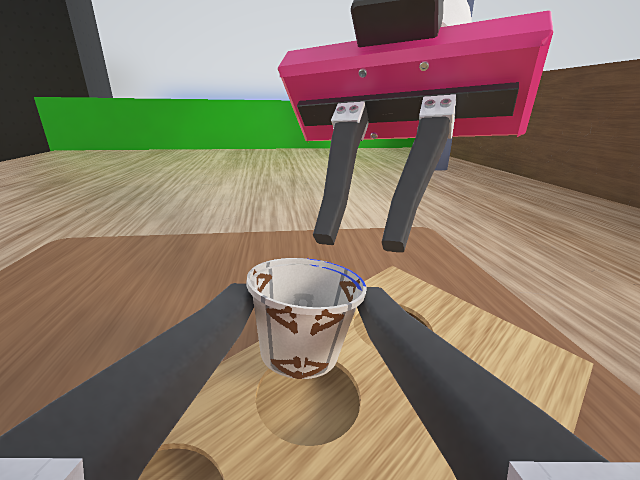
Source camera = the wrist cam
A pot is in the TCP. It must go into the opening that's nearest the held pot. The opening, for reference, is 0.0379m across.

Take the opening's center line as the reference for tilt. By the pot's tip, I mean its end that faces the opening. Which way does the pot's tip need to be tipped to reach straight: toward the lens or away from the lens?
Away from the lens, by 9°.
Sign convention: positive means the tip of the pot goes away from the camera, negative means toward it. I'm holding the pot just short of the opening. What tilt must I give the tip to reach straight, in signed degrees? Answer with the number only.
9
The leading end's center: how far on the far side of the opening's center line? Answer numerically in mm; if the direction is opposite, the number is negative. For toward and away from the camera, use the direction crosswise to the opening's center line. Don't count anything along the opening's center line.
+8.3
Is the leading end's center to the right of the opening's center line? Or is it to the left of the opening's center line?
Left
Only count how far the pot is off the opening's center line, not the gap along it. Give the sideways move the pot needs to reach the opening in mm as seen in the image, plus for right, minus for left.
+4.5 mm
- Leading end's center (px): [299, 351]
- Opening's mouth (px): [308, 393]
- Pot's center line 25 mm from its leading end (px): [306, 290]
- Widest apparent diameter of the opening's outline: 105 px
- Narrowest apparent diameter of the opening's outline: 92 px
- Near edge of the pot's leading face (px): [296, 378]
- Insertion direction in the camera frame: [-0.07, 0.89, 0.45]
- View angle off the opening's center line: 38 deg
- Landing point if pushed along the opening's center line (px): [298, 373]
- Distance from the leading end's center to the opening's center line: 9.4 mm
